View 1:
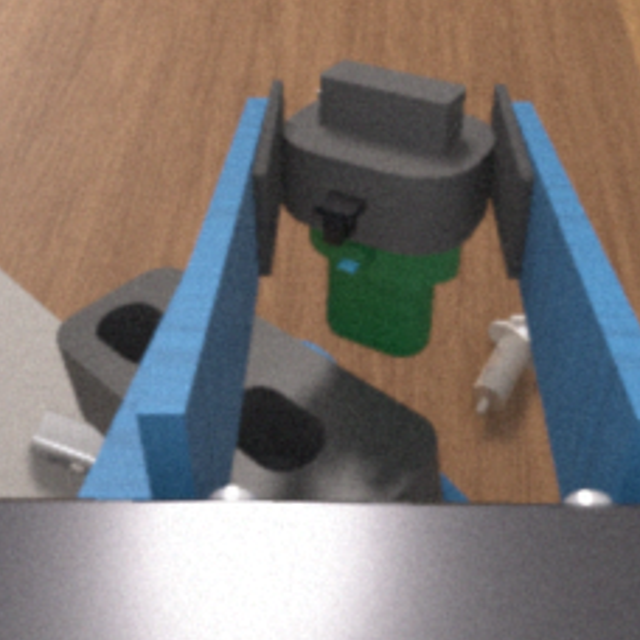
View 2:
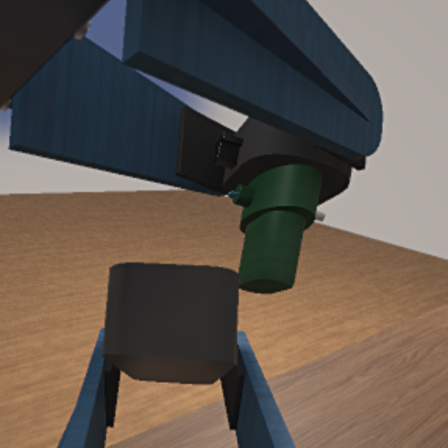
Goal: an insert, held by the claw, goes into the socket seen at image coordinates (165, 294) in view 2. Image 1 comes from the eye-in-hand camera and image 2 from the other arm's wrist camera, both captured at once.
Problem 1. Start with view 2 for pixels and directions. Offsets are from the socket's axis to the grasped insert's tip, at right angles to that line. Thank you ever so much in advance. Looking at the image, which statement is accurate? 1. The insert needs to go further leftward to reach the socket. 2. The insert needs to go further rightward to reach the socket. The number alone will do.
1
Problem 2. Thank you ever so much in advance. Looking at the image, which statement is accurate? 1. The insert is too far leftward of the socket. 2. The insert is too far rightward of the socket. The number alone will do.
2
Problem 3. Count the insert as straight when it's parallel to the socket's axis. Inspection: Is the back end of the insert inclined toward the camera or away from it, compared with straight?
The back end is inclined 4° toward the camera.
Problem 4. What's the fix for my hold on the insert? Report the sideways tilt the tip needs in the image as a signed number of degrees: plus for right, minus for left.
8°
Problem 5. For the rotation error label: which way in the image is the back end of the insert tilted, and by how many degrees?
Right, 8°
